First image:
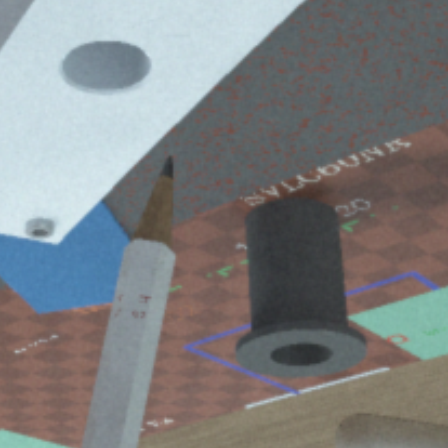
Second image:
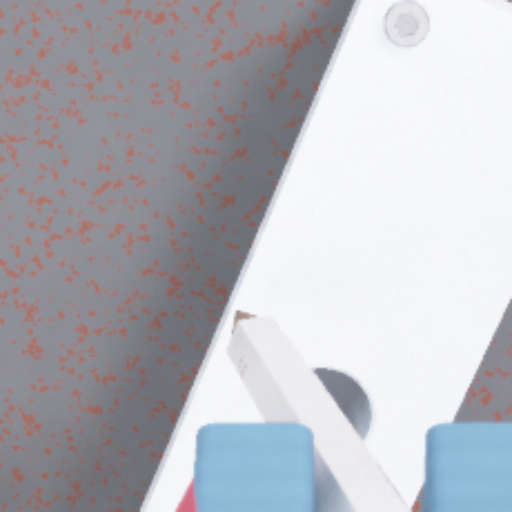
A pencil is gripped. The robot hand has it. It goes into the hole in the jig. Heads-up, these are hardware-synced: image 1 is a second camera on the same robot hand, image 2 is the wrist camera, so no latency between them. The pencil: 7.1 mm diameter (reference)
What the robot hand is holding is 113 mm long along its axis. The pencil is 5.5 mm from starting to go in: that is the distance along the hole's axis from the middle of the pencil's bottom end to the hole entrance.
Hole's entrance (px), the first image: (106, 68)
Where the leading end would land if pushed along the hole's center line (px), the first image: (168, 125)
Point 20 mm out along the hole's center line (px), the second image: (317, 470)
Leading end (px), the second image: (237, 313)
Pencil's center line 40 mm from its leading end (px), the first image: (115, 415)
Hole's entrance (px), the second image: (322, 416)
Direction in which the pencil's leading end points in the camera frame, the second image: [-0.21, -0.31, 0.93]
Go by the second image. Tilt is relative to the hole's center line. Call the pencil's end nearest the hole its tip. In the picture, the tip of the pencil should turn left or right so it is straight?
right
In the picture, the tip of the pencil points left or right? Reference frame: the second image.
left
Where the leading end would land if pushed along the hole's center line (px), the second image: (241, 301)
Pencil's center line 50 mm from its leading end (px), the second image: (317, 438)
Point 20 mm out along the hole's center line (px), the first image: (109, 195)
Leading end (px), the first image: (170, 156)
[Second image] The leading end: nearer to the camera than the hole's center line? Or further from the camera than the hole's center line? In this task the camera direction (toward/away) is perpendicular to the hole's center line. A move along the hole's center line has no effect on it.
Nearer
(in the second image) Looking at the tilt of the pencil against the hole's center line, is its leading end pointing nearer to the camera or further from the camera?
Further
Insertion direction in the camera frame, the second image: [0.00, -0.33, 0.94]
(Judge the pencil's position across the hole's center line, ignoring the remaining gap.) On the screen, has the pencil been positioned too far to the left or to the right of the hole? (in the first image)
It has been positioned too far to the right.
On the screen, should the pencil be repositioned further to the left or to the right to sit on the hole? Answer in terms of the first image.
It should be repositioned further to the left.
